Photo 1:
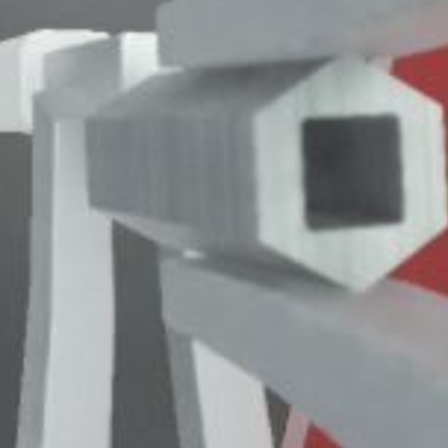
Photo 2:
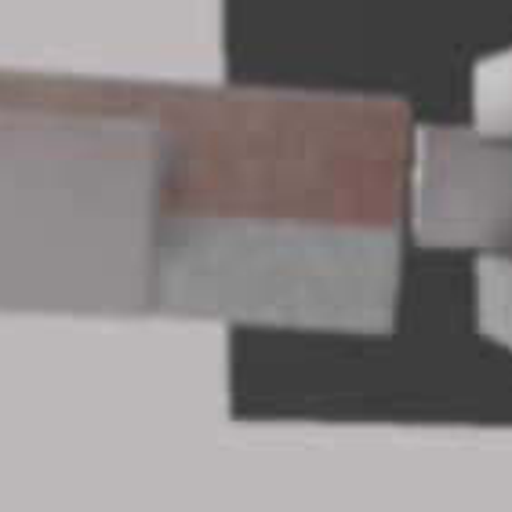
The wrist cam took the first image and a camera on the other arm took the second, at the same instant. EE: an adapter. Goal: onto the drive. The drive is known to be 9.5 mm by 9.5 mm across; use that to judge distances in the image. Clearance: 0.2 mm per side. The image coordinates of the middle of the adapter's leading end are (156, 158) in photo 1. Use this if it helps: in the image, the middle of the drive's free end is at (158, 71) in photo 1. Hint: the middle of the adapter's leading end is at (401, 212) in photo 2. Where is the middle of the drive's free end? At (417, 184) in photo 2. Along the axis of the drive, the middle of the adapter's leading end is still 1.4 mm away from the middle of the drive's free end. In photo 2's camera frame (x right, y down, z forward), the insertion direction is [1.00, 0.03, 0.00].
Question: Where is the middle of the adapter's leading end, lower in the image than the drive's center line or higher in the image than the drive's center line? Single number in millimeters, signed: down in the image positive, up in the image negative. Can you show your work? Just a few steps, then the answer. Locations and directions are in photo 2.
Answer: Leading end at (401, 212), drive at (417, 184)
Gap along the axis ≈ 1.4 mm
Pushed straight on, it lands at (419, 212)
Its miss has a component of 28.6 px down in the image
Scale that way ≈ 11.6 px/mm
Offset = 28.6 / 11.6 = 2.5 mm
So: 2.5
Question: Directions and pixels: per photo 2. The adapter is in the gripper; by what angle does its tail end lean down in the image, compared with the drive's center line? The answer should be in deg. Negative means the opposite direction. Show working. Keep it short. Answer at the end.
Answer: Leading end at (401, 212)
10 mm back along its center line: (281, 203)
If it were straight, that would be at (281, 208)
The difference has a component of 5.1 px up in the image
At about 12.09 px/mm, that's 5.1 / 12.09 = 0.4 mm
Its tail end leans asin(0.4 / 10) = 2° that way, so its leading end points down in the image
So: -2
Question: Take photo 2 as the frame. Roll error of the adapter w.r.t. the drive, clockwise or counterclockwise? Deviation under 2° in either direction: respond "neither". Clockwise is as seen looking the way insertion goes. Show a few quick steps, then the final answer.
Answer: Across its leading end, its midline runs from (393, 321) to (410, 102)
Matched to the drive, that would run from (393, 319) to (410, 102)
So it's rolled about 4° counterclockwise
So: counterclockwise
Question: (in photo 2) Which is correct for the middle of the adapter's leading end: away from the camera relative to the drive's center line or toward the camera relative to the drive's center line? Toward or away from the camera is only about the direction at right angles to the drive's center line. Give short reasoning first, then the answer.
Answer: Photo 2: leading end at (401, 212), drive at (417, 184)
Photo 1: leading end at (156, 158), drive at (158, 71)
Let g be the gap along the axis, d the offset away from photo 2's camera, and s the offset downward in photo 2
s ≈ 2.5 mm
In photo 2 it looks 1.2 mm out along the axis: 1.0 g + 0.02 d = 1.2
In photo 1 it looks 10.6 mm across the axis (down is positive): -1.0 d + 0.04 s = 10.6
Solving: g = 1.4 mm, d = -10.5 mm
So: toward
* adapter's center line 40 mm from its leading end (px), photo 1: (312, 169)
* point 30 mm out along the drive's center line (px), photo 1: (253, 60)
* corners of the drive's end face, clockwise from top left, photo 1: (122, 32), (194, 35), (193, 110), (121, 109)
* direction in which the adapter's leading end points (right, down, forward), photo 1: [-0.32, 0.04, 0.95]
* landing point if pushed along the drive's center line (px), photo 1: (153, 158)
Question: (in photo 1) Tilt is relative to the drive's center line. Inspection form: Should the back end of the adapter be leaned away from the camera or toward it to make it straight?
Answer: The back end should be leaned 2° toward the camera.
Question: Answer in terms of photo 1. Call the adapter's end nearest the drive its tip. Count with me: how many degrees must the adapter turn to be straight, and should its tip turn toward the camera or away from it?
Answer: 2 degrees, away from the camera.
